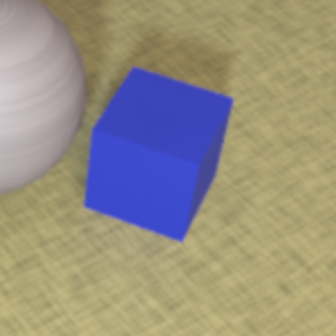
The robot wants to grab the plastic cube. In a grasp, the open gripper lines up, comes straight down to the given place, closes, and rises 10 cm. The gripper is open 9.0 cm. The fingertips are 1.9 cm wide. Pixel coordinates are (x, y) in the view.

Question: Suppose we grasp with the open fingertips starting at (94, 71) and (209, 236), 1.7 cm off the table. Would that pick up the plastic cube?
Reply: Yes.
